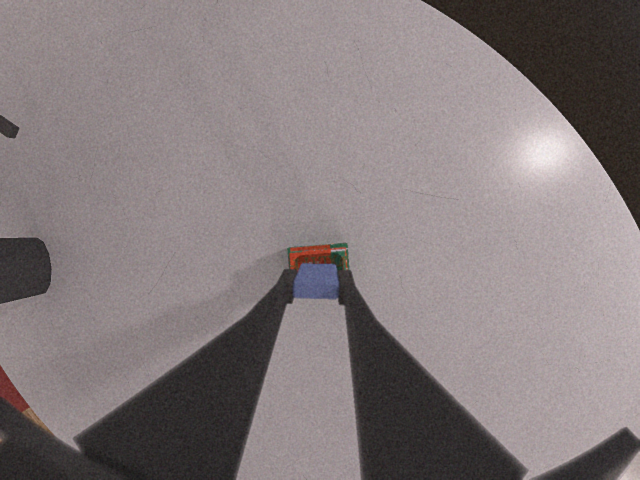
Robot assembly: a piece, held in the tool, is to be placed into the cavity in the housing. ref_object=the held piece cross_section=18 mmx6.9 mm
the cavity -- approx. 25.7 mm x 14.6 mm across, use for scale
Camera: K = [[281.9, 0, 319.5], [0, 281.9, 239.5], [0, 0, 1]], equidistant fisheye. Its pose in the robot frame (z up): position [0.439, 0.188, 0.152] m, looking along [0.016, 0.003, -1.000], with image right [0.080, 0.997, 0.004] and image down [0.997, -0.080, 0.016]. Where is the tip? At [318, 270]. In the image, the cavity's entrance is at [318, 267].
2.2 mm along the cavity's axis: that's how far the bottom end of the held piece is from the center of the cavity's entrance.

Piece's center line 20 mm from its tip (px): [316, 280]
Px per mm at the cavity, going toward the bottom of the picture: 1.9
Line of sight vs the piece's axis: 13.7°
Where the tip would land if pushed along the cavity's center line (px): [318, 269]
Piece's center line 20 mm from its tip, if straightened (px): [318, 275]
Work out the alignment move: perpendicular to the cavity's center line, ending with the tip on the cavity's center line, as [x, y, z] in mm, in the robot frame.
[-0.9, 0.4, 0.0]
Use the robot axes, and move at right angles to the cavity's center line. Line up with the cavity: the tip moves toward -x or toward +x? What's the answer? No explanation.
-x
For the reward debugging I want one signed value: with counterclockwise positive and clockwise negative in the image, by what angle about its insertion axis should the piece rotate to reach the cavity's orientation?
5.9°
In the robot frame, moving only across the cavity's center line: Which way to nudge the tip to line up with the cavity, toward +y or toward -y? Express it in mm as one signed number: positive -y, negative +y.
-0.4
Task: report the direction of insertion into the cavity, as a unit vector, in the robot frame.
[0.00, 0.00, -1.00]
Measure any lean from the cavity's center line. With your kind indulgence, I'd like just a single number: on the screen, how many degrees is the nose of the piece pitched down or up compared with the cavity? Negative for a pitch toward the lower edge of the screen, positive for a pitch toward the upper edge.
+6.5°
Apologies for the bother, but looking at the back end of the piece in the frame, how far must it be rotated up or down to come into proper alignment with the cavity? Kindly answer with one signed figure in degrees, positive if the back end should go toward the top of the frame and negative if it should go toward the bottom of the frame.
+6.5°
